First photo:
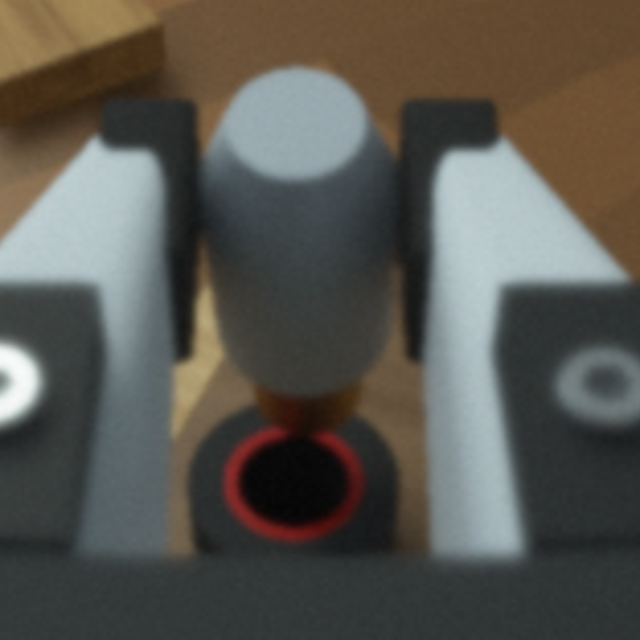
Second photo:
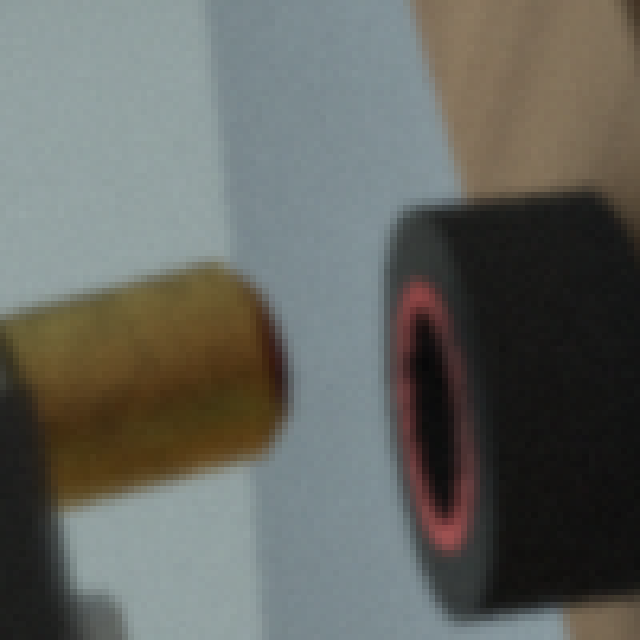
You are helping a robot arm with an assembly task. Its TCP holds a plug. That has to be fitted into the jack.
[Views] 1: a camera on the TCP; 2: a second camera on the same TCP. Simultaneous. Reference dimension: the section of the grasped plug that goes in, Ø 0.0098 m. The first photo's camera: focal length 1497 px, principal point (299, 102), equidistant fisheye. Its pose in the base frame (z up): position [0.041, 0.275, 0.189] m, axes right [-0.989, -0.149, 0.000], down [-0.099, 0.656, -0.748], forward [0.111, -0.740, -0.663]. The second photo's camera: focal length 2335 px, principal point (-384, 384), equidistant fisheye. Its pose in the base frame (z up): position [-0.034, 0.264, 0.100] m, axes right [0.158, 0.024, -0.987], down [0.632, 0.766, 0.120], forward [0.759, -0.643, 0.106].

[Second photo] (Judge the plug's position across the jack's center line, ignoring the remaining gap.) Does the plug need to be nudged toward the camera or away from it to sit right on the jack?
Toward it

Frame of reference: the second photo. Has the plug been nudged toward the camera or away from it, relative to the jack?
Away from it

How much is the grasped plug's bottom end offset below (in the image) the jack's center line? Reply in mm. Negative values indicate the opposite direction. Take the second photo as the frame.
-4.0

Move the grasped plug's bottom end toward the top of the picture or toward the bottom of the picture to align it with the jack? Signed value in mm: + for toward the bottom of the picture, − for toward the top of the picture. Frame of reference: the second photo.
4.0

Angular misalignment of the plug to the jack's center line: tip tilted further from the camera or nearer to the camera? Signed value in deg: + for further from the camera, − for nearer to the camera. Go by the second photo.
6.0

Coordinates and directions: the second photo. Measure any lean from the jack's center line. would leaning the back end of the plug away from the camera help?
yes
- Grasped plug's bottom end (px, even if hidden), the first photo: (308, 395)
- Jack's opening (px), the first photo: (293, 481)
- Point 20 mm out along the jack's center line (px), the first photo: (293, 345)
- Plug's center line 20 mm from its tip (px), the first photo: (302, 278)
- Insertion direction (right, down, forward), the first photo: [0.00, 0.75, 0.66]
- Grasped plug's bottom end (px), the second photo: (266, 351)
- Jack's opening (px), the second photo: (433, 415)
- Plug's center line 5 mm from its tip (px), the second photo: (168, 377)
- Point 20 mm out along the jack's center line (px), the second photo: (18, 467)
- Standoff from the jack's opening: 7.3 mm
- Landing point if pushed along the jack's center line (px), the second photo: (412, 333)
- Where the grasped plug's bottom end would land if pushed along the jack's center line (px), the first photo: (307, 442)

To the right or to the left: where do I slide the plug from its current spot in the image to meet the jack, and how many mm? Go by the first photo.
To the left, 1.3 mm

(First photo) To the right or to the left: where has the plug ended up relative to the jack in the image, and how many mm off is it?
To the right, 1.3 mm
